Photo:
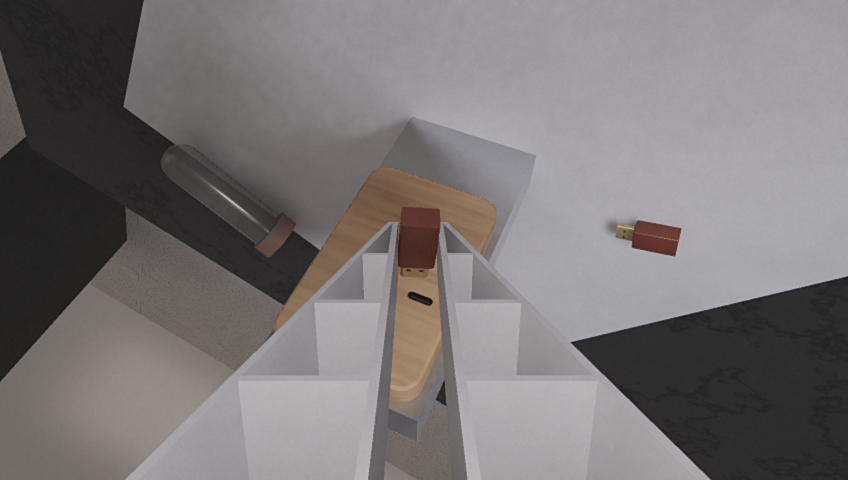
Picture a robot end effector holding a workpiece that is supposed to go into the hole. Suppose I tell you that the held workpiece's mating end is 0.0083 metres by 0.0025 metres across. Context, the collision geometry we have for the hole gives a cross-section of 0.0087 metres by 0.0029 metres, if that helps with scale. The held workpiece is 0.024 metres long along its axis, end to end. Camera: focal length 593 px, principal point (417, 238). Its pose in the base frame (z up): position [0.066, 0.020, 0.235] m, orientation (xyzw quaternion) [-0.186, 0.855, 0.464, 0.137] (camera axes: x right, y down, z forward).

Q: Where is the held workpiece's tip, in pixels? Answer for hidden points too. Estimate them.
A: (414, 274)
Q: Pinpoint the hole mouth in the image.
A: (420, 298)
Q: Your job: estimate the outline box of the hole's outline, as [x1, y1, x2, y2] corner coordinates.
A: [407, 291, 433, 305]
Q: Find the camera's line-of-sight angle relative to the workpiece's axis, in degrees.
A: 40 deg
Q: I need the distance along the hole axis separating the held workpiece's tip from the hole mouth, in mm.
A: 15.5 mm
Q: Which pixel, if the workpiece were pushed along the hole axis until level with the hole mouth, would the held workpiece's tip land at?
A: (414, 300)
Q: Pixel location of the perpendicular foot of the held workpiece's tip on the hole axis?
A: (420, 272)
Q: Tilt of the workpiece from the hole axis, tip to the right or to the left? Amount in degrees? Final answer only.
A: left, 4 deg
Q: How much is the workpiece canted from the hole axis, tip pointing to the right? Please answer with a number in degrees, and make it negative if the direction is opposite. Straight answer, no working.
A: -4
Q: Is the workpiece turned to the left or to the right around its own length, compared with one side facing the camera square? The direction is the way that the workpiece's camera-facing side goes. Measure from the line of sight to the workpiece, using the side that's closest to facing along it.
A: right
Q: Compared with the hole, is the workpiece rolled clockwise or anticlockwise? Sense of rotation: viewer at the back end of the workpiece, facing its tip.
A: anticlockwise
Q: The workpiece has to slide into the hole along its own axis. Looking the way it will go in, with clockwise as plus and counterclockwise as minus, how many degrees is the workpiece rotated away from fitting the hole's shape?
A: -24°
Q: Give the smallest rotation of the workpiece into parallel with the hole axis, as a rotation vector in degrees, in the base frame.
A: [-8, -2, 1]
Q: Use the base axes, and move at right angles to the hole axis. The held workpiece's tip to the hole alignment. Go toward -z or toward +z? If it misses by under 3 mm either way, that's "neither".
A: neither
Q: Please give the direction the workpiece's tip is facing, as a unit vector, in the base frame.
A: [-0.19, 0.97, 0.15]
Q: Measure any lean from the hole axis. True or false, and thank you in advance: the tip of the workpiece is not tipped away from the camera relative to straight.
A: True
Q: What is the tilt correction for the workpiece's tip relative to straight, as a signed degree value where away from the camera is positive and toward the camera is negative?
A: +7°
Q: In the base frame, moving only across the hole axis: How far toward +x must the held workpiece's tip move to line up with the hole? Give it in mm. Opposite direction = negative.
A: -1.4
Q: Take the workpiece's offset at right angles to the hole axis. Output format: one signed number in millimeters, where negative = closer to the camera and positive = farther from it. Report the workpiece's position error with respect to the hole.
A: -0.8
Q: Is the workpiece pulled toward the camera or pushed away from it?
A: pulled
